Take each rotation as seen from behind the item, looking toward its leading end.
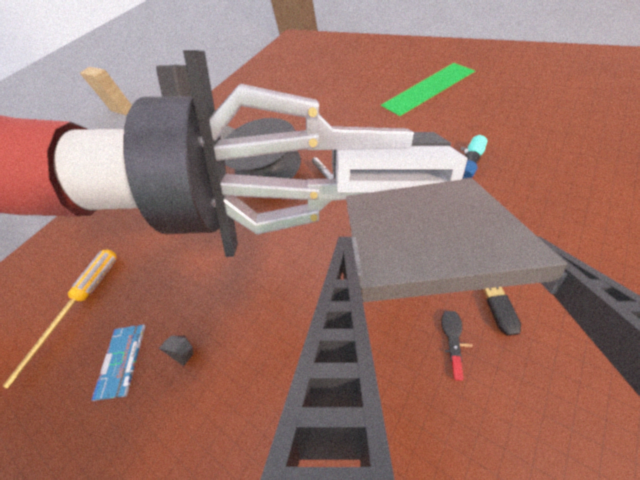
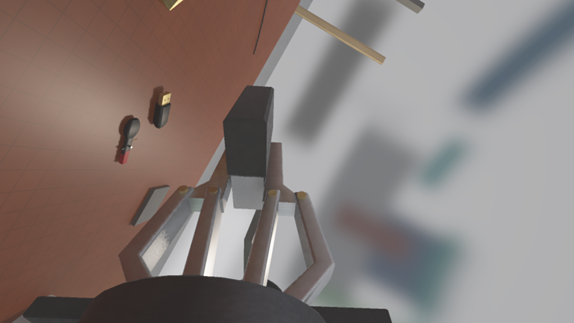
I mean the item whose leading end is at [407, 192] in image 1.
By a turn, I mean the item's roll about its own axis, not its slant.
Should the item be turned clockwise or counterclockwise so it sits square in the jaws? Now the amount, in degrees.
clockwise, 9°

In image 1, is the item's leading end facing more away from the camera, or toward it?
away

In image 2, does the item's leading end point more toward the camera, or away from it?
toward
